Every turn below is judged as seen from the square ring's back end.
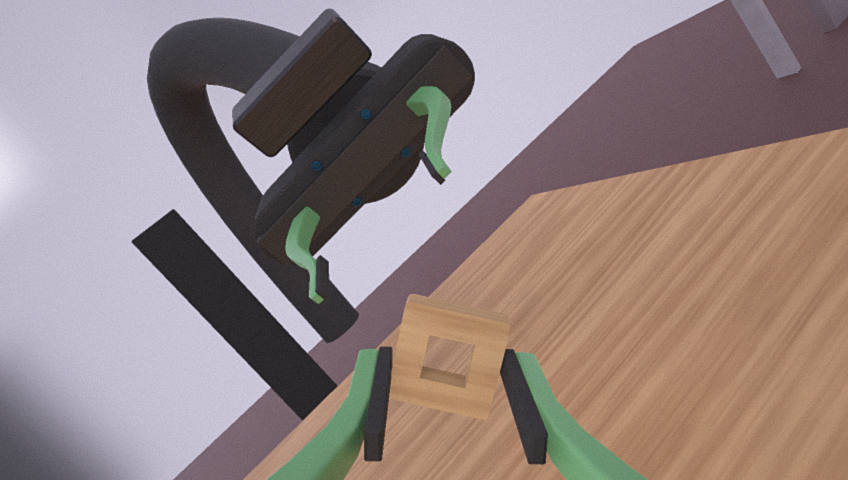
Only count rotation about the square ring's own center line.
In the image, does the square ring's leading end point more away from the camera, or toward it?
away
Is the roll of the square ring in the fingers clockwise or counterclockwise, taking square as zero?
clockwise
